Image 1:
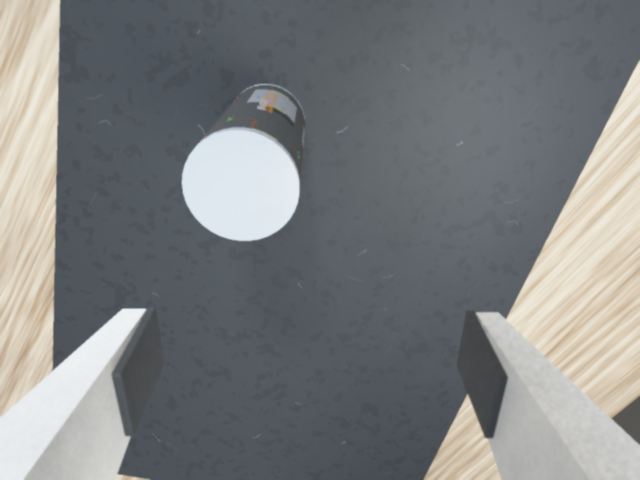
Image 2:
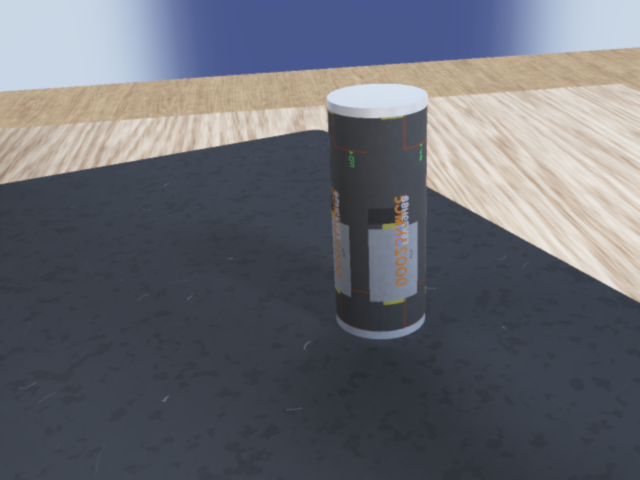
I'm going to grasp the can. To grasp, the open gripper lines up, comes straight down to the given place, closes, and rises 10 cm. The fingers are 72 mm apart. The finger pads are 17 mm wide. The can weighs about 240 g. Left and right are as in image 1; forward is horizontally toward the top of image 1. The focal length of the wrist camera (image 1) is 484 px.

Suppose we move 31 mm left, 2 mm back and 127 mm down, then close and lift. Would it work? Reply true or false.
true
